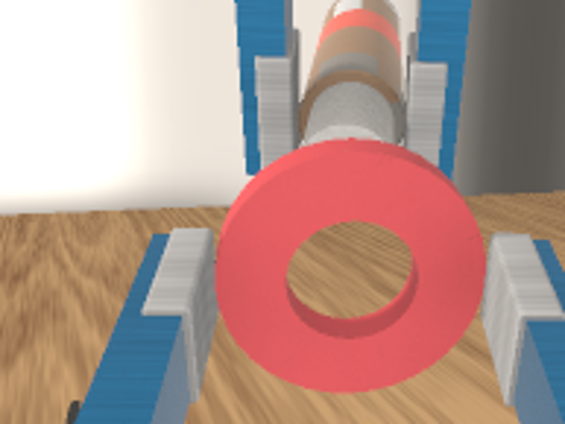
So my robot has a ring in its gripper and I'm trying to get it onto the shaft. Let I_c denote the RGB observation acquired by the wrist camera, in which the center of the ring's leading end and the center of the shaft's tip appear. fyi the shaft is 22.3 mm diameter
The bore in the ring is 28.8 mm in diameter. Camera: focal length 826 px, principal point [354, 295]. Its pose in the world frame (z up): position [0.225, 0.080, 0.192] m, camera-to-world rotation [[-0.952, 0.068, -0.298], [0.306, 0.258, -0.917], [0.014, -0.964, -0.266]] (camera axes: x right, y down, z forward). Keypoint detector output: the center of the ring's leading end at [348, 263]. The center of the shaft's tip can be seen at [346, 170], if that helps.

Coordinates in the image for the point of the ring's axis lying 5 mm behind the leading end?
[350, 273]

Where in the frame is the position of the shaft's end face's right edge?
[394, 175]

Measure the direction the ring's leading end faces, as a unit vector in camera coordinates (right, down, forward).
[-0.10, -0.48, 0.87]

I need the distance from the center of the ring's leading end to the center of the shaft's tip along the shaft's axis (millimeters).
13.7

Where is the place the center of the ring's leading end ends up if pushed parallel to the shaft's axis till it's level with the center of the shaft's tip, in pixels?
[350, 235]

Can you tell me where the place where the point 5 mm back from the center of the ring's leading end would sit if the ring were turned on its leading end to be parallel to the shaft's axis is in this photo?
[347, 274]

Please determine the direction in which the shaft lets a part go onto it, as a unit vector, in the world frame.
[-0.32, -0.91, 0.27]

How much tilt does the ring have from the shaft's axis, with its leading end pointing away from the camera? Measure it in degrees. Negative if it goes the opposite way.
3

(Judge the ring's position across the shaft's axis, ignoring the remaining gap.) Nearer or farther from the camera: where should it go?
nearer

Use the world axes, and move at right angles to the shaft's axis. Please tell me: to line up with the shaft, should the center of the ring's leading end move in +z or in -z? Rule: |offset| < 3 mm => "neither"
+z

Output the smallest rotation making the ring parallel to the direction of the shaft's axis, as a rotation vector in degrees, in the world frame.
[-2, -1, -7]

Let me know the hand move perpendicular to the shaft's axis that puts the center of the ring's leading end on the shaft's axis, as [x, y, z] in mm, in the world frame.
[2.5, 3.8, 16.0]
